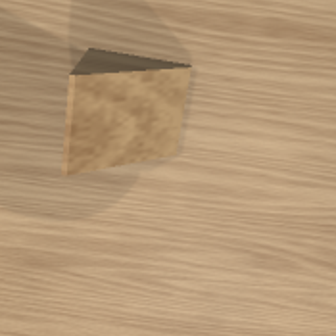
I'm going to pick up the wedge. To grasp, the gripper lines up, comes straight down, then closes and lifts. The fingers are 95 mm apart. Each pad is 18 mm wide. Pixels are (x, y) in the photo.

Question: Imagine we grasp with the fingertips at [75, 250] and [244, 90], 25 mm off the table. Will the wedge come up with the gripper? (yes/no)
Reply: no
